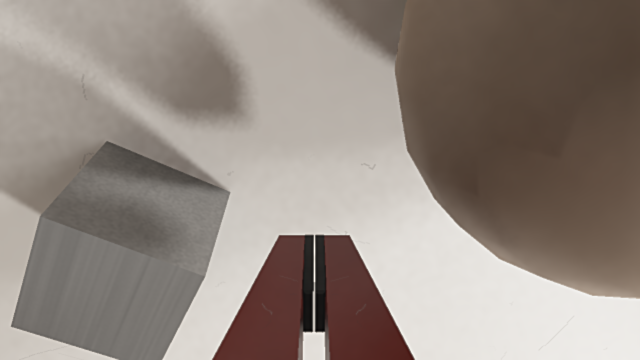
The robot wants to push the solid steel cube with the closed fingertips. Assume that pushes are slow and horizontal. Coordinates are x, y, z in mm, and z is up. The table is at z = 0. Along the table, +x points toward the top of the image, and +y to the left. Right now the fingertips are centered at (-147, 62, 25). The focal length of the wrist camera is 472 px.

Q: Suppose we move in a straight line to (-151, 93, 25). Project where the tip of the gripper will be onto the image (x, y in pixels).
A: (174, 268)

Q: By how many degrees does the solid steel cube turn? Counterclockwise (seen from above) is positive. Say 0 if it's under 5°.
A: 9

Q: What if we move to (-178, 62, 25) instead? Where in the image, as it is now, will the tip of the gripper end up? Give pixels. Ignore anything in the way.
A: (315, 352)

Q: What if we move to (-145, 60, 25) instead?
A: (325, 246)

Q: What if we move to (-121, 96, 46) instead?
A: (80, 207)
